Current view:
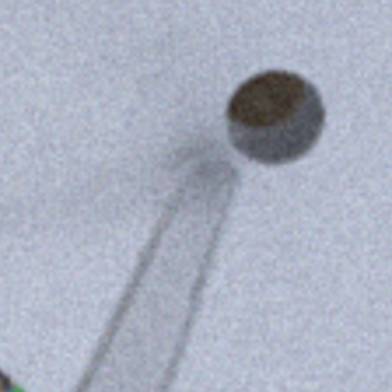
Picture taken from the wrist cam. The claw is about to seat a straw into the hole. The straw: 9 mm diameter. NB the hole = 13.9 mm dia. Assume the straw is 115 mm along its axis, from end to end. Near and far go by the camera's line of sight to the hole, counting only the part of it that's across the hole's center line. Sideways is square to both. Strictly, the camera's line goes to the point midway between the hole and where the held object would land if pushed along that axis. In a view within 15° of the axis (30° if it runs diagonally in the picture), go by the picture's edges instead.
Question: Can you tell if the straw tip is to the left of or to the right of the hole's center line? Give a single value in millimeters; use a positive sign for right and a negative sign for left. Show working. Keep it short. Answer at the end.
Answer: Tip at x=208, y=185, hole at x=275, y=118
Gap along the axis ≈ 4.9 mm
Pushed straight in, it lands at x=205, y=173
Its miss has a component of 85.7 px left
Scale that way ≈ 7.25 px/mm
Offset = 85.7 / 7.25 = 11.8 mm
Final answer: -11.8
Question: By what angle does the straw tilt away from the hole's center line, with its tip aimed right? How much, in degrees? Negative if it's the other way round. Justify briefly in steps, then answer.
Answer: Tip at x=208, y=185
50 mm back along its center line: x=150, y=329
If it were straight, that would be at x=255, y=341
The difference has a component of 93.5 px left
At about 9.46 px/mm, that's 93.5 / 9.46 = 9.9 mm
Its back end leans asin(9.9 / 50) = 11° that way, so its tip points right
Final answer: +11
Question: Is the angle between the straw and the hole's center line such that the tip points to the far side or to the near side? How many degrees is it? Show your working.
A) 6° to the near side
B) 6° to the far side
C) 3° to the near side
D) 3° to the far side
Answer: Tip at x=208, y=185
50 mm back along its center line: x=150, y=329
If it were straight, that would be at x=255, y=341
The difference has a component of 43.2 px to the near side
At about 8.61 px/mm, that's 43.2 / 8.61 = 5.0 mm
Its back end leans asin(5.0 / 50) = 6° that way, so its tip points to the far side
Final answer: B
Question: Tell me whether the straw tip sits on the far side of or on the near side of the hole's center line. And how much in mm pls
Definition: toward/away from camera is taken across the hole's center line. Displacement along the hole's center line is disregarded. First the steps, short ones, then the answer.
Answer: Tip at x=208, y=185, hole at x=275, y=118
Gap along the axis ≈ 4.9 mm
Pushed straight in, it lands at x=205, y=173
Its miss has a component of 27.2 px to the far side
Scale that way ≈ 6.86 px/mm
Offset = 27.2 / 6.86 = 4.0 mm
Final answer: far side, 4.0 mm
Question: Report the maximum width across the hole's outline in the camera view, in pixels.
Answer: 101 px
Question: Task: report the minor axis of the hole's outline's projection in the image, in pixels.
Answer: 95 px
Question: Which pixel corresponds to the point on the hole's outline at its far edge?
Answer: x=292, y=162
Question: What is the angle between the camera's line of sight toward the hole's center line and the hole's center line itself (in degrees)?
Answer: 18°
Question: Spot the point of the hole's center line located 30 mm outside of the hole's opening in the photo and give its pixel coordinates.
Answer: x=310, y=190
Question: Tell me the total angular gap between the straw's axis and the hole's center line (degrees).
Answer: 13°
